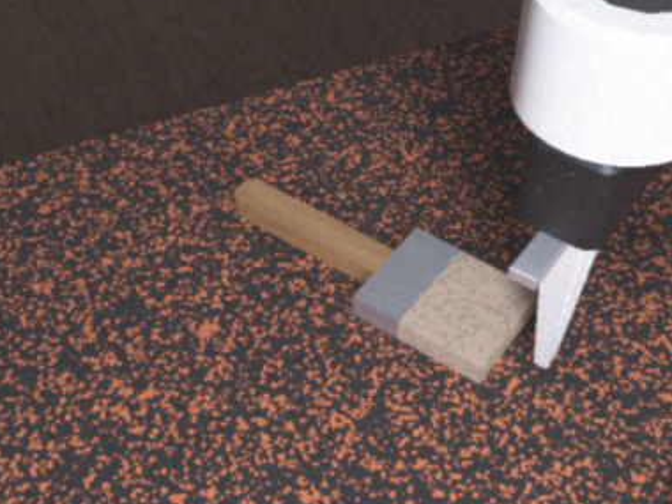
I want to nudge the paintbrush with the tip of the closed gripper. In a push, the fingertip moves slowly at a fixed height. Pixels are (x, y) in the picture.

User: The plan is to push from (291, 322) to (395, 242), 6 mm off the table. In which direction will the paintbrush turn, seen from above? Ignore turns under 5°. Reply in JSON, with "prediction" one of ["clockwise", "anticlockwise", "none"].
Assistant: {"prediction": "clockwise"}
